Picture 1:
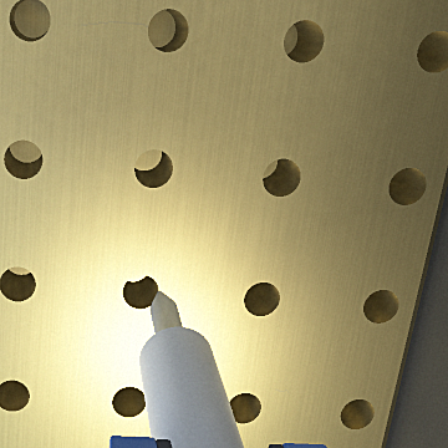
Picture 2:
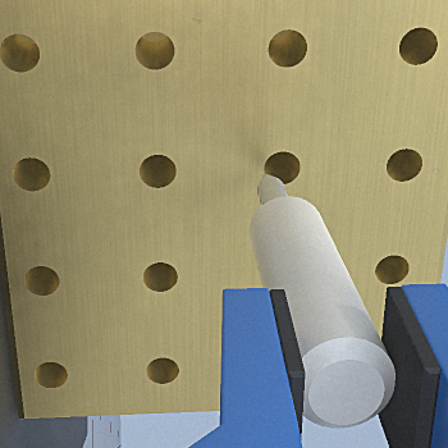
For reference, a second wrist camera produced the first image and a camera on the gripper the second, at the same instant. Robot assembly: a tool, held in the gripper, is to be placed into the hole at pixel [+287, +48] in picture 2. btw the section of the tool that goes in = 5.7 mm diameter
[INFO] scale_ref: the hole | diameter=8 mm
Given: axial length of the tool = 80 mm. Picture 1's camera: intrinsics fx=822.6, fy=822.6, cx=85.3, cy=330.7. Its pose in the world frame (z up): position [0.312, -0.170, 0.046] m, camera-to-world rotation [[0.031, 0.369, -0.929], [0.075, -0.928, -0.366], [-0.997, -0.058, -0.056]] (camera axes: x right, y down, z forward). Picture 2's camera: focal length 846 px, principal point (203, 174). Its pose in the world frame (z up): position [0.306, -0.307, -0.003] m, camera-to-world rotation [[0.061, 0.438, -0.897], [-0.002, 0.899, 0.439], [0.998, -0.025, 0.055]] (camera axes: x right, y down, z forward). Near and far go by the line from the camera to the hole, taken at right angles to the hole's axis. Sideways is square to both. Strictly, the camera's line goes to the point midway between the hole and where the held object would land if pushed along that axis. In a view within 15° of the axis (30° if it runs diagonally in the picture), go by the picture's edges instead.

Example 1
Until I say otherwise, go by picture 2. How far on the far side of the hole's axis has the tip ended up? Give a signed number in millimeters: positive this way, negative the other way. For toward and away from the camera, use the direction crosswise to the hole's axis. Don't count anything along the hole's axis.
24.6

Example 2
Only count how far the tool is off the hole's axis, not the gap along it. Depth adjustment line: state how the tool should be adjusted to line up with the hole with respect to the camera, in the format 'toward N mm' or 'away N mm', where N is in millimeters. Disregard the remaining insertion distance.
toward 24.6 mm

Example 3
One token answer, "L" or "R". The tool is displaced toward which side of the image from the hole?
L

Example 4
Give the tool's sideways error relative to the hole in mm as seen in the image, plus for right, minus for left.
-13.5 mm

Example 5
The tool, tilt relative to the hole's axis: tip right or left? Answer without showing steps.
left

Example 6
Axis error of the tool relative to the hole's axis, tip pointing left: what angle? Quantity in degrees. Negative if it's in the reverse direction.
2

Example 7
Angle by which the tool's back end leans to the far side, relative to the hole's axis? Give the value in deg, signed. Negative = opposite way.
-6

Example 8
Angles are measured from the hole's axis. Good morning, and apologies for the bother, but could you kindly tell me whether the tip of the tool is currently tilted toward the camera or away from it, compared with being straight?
Away
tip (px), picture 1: (159, 292)
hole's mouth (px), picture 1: (129, 402)
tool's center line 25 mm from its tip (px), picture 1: (173, 347)
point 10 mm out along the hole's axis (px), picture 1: (132, 422)
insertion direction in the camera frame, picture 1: [-0.03, -0.37, 0.93]
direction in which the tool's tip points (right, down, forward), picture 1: [-0.02, -0.46, 0.89]
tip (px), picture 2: (265, 175)
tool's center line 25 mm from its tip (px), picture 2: (282, 220)
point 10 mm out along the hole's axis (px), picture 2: (295, 64)
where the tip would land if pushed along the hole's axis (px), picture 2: (264, 172)
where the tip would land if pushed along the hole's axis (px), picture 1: (158, 289)

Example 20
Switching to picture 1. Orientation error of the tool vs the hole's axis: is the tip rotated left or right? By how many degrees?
2° right
